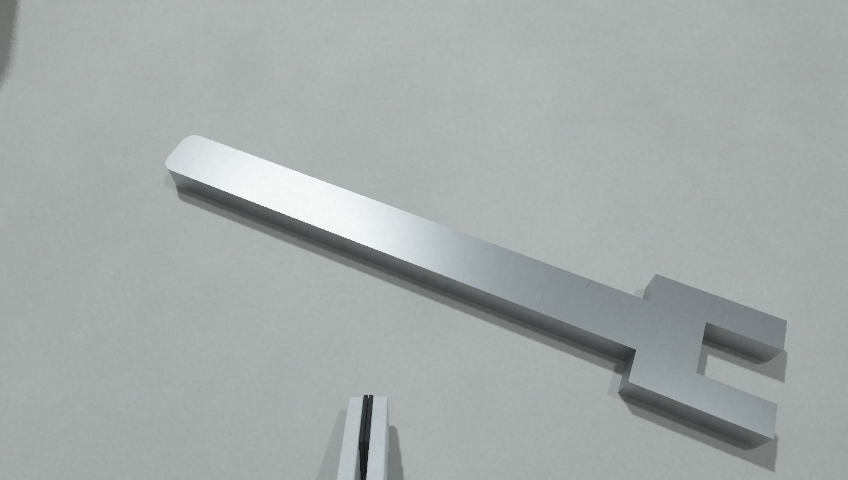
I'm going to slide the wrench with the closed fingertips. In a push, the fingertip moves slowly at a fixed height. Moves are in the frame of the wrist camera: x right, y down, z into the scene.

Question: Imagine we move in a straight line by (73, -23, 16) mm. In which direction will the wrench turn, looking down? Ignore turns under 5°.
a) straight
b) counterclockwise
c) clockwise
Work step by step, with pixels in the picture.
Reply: The push goes from (369, 413) to (643, 311).
In the picture, it goes mostly right.
The center of mass is at (471, 268).
The push's line passes below the center of mass.
Pushing right, below the center of mass, turns it counterclockwise.
Answer: b

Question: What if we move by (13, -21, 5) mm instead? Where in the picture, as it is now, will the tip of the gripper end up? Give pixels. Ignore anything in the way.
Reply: (421, 324)
